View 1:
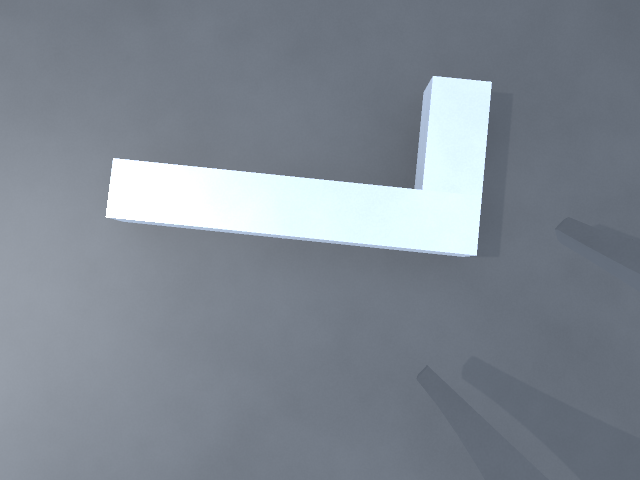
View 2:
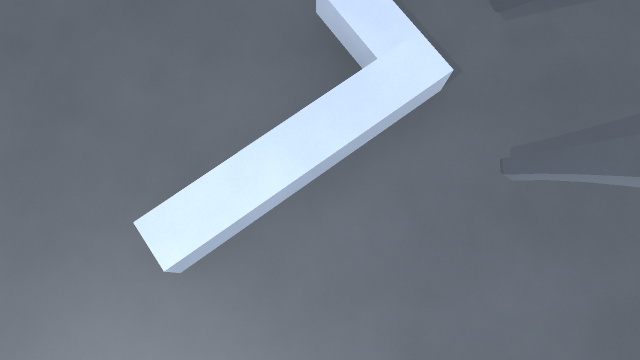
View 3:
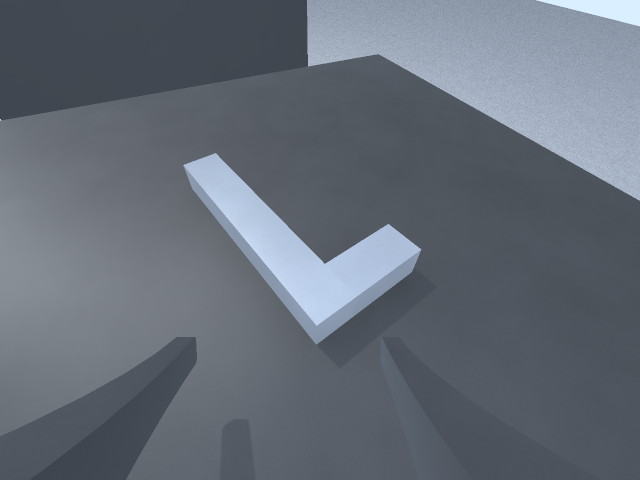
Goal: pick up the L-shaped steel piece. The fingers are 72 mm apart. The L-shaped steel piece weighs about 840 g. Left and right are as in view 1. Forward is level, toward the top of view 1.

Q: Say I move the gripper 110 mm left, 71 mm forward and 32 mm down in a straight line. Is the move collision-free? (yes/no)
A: no
